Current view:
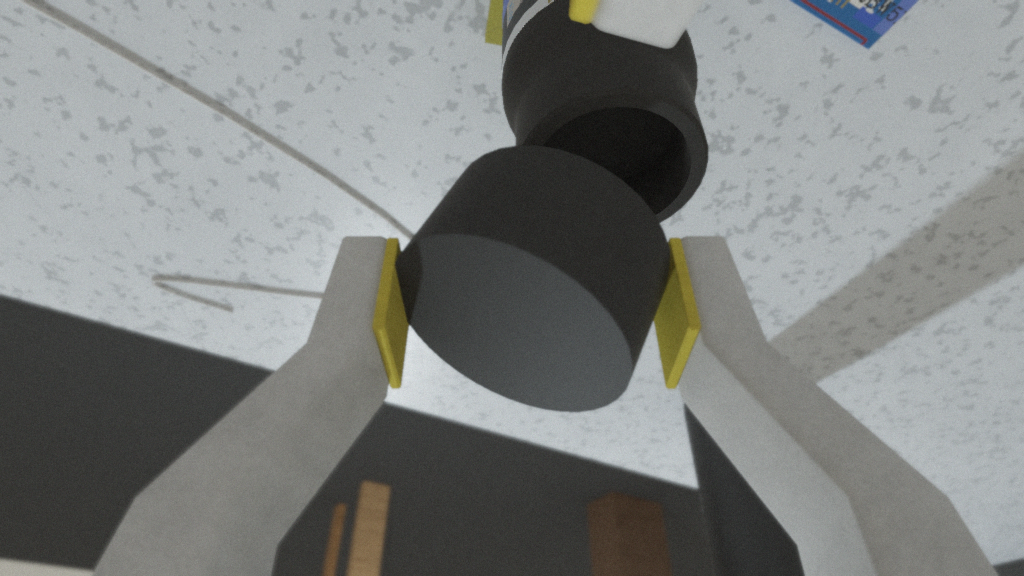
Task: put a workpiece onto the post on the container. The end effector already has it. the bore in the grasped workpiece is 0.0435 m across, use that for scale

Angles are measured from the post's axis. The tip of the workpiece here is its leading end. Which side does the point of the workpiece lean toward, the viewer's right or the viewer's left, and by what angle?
The viewer's right, 24°
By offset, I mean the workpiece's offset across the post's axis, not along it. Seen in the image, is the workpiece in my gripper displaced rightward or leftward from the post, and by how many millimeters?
Leftward, 13 mm
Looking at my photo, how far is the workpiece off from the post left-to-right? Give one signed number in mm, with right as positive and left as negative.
-13 mm
